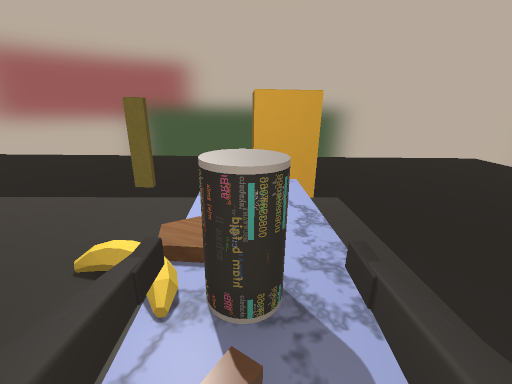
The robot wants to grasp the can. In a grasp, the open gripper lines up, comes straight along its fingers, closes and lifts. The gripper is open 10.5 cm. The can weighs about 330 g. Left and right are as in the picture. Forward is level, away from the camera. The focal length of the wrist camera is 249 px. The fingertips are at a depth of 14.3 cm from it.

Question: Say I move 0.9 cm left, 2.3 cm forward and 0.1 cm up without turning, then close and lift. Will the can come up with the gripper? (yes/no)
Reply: no

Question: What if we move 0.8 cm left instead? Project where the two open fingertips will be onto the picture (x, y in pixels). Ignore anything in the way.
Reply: [149, 250] and [332, 254]

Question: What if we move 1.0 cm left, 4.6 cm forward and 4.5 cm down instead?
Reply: [176, 267] and [306, 270]

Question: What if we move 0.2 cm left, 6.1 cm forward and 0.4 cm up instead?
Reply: [187, 204] and [319, 206]

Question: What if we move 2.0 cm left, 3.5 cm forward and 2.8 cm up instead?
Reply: [147, 185] and [303, 188]
